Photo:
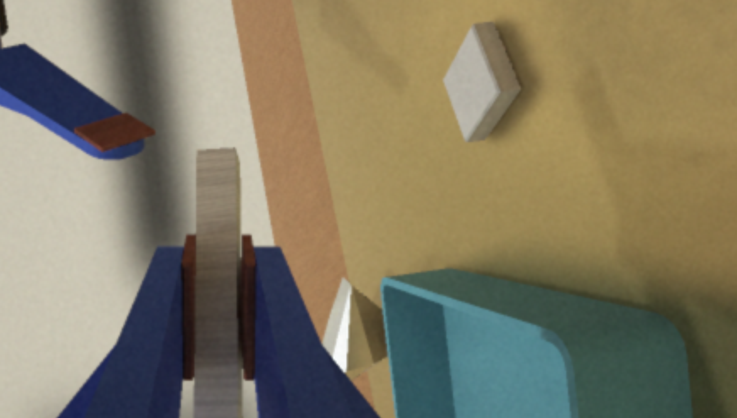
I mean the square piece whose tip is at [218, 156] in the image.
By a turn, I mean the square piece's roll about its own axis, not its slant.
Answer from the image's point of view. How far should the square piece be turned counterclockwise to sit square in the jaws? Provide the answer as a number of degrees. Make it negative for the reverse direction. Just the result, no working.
-8.5
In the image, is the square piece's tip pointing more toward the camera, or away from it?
Away
